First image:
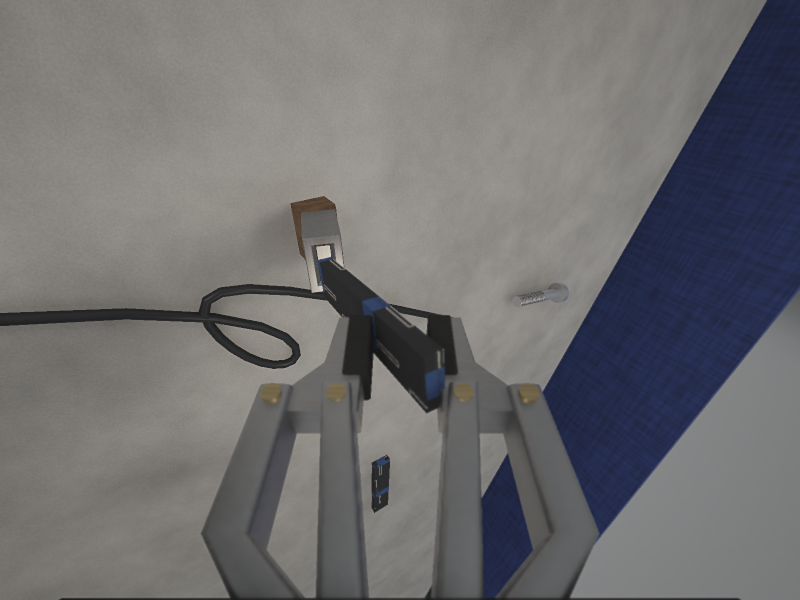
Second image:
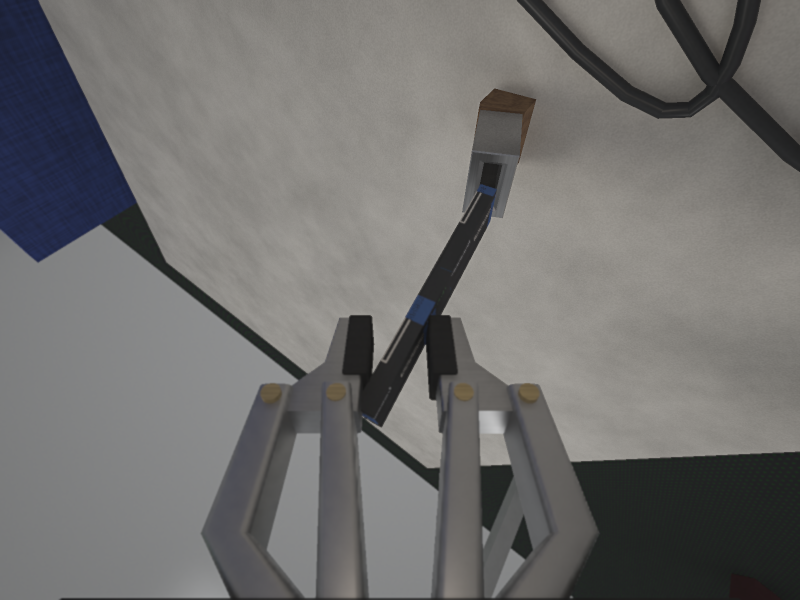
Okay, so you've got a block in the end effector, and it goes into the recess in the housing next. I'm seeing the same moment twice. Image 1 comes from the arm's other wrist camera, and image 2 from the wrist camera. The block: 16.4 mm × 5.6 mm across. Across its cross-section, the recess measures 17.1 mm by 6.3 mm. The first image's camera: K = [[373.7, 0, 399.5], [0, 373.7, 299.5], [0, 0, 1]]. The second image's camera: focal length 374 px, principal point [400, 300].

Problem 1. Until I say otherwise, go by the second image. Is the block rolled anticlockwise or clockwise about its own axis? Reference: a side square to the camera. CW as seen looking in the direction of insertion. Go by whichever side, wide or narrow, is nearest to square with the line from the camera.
anticlockwise
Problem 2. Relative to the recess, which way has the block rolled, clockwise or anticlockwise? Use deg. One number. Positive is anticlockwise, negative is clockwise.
1
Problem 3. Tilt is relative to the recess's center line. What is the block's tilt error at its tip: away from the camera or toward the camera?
The tip is off by 10° toward the camera.
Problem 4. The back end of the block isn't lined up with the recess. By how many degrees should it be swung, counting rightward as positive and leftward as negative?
+16°
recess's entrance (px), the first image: [325, 265]
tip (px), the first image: [327, 277]
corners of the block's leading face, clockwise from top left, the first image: [317, 259], [330, 256], [336, 293], [324, 296]
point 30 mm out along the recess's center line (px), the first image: [331, 305]
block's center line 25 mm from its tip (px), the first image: [349, 298]
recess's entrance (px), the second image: [488, 187]
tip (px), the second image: [485, 203]
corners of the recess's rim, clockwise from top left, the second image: [483, 165], [502, 167], [492, 207], [475, 205]
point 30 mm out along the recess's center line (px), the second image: [479, 244]
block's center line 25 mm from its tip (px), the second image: [456, 258]
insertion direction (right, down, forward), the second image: [0.23, -0.78, 0.58]
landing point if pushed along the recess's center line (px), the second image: [488, 186]
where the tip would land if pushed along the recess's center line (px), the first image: [325, 265]
